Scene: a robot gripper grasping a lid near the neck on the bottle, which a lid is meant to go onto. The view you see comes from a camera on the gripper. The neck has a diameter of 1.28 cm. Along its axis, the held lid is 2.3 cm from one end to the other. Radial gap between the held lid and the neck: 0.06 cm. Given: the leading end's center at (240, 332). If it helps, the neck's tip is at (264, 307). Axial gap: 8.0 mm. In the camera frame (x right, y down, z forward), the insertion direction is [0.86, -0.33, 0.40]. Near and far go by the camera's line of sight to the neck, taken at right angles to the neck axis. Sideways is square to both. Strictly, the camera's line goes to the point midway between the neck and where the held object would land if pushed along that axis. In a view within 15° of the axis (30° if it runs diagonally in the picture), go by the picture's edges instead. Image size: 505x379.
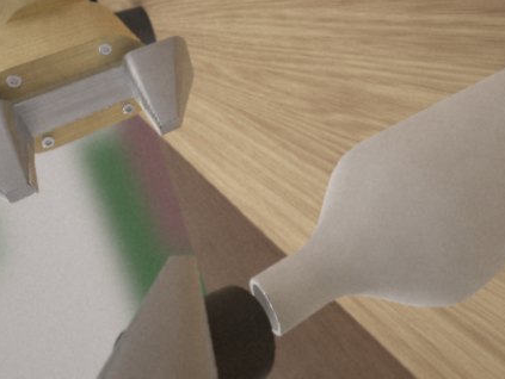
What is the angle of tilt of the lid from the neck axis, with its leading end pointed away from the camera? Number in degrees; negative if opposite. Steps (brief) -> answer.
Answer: If it were straight, the lid would be seen about 81° from end-on
It's seen about 47° from end-on
Its back end leans 81 - 47 = 34° nearer to the camera, so its leading end points further from the camera
=> 34
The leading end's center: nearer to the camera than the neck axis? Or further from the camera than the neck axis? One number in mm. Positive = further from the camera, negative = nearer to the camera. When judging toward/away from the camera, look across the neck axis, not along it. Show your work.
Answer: Leading end at (240, 332), neck at (264, 307)
Gap along the axis ≈ 8.0 mm
Pushed straight on, it lands at (273, 310)
Its miss has a component of 6.4 px nearer to the camera
Scale that way ≈ 1.11 px/mm
Offset = 6.4 / 1.11 = 5.8 mm
=> -5.8
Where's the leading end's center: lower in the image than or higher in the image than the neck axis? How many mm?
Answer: lower, 1.5 mm
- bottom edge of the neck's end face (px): (280, 336)
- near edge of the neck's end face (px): (270, 302)
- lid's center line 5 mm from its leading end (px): (222, 342)
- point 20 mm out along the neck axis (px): (181, 361)
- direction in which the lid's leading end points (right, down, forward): [0.65, 0.08, 0.75]
